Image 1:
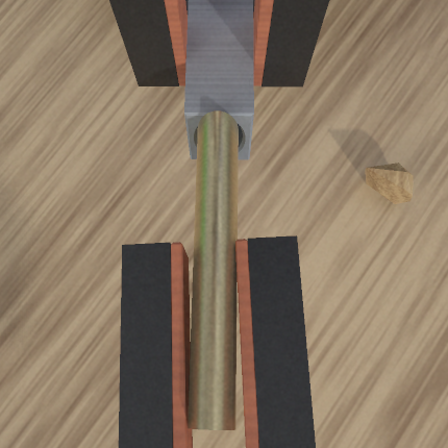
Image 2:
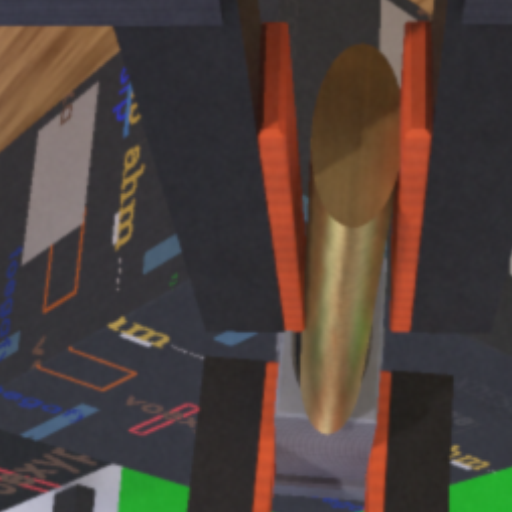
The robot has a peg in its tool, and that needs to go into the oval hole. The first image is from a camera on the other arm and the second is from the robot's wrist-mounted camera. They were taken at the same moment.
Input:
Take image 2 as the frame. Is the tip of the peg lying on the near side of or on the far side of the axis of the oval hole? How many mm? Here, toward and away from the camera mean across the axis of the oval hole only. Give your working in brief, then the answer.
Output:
Image 2: leading end at [331, 367], oval hole at [332, 334]
Image 1: leading end at [218, 130], oval hole at [219, 139]
Let g be the gap along the axis, d the offset away from image 2's camera, and s the offset to the right in image 2
s ≈ 0.3 mm
In image 2 it looks -4.1 mm out along the axis: 0.39 g + 0.92 d = -4.1
In image 1 it looks -1.6 mm out along the axis: 0.92 g + 0.4 d = -1.6
Solving: g = 0.2 mm, d = -4.6 mm
Answer: 4.6 mm to the near side

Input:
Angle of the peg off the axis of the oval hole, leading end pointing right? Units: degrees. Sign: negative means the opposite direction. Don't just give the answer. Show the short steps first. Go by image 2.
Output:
Leading end at [331, 367]
50 mm back along its center line: [356, 148]
If it were straight, that would be at [352, 150]
The difference has a component of 3.6 px right
At about 11.83 px/mm, that's 3.6 / 11.83 = 0.3 mm
Its back end leans asin(0.3 / 50) = 0° that way
Answer: 0

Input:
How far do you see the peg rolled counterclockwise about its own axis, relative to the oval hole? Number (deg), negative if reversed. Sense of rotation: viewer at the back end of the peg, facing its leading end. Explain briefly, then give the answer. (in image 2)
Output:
Across its leading end, its midline runs from [300, 365] to [362, 370]
Matched to the oval hole, that would run from [300, 365] to [362, 370]
So it's rolled about 0°
Answer: 0

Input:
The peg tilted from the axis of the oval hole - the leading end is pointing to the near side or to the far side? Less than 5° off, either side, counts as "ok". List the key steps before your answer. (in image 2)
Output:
Leading end at [331, 367]
50 mm back along its center line: [356, 148]
If it were straight, that would be at [352, 150]
The difference has a component of 2.0 px to the far side
At about 10.55 px/mm, that's 2.0 / 10.55 = 0.2 mm
Its back end leans asin(0.2 / 50) = 0° that way
Answer: ok

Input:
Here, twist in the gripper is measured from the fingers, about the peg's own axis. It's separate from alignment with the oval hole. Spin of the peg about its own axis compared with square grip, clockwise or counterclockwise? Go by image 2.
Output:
clockwise
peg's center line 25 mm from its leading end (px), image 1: [215, 261]
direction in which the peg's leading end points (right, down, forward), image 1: [0.03, -0.93, 0.36]
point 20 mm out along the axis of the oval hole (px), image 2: [338, 261]
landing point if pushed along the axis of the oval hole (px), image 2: [331, 368]
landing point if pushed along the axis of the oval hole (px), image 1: [218, 129]
